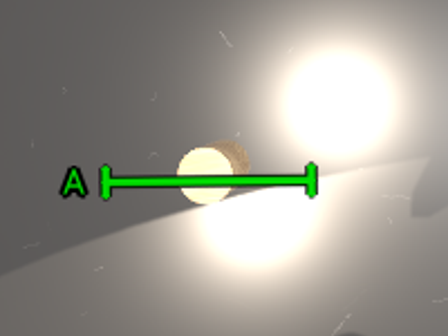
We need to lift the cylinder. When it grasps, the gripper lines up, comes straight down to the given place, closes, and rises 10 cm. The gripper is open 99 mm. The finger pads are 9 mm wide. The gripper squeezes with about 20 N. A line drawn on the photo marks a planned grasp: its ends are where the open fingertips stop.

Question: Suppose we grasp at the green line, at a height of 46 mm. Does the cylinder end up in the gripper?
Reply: No
